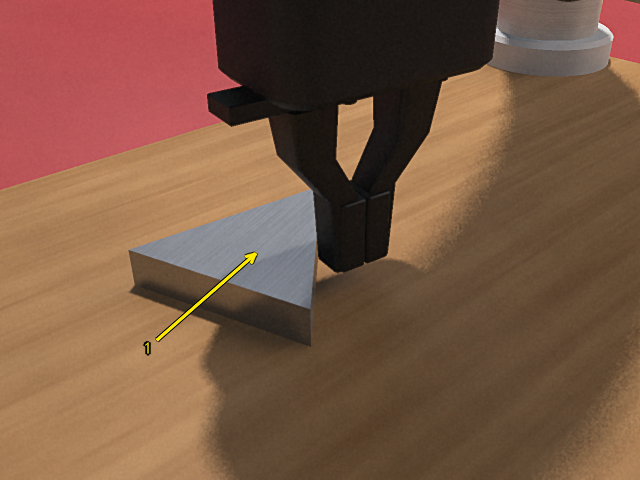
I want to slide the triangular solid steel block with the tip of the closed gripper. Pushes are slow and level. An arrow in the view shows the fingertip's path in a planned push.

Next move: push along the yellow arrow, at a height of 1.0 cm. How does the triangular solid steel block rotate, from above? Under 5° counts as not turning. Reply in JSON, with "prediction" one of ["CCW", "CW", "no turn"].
{"prediction": "no turn"}
